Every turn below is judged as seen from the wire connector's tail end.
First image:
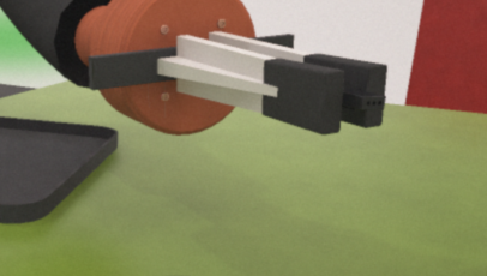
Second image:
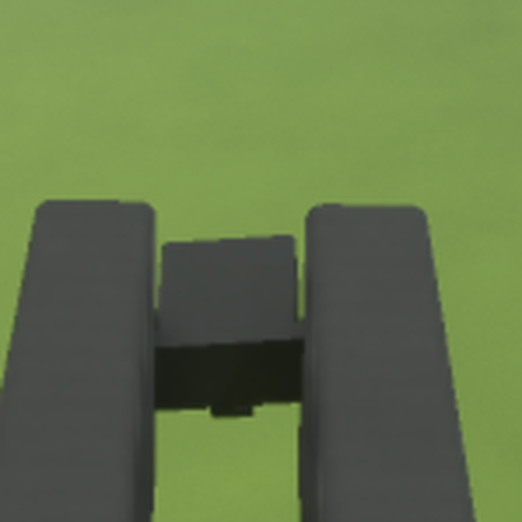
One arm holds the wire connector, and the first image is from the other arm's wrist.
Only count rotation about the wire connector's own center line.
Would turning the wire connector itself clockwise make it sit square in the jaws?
yes
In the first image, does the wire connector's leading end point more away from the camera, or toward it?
toward
